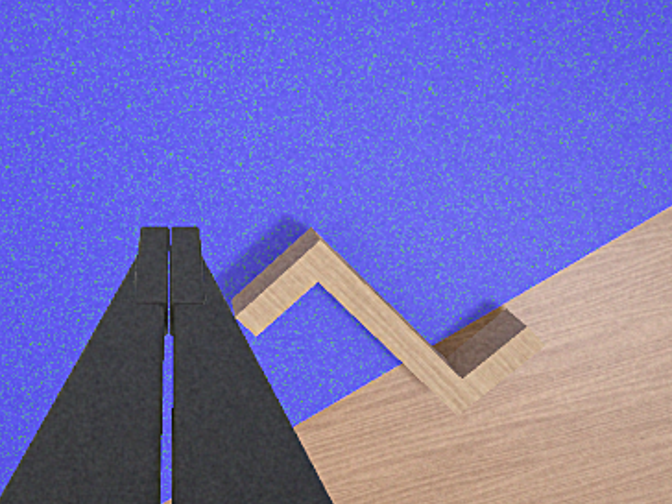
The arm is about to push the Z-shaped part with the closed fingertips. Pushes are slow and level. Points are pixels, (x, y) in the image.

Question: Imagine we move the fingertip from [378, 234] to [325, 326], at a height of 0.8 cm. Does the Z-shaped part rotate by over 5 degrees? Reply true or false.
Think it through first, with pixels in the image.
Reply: In the image, it goes mostly down.
The center of mass is at [385, 322].
The push's line passes left of the center of mass.
Pushing down, left of the center of mass, turns it counterclockwise.
Answer: true
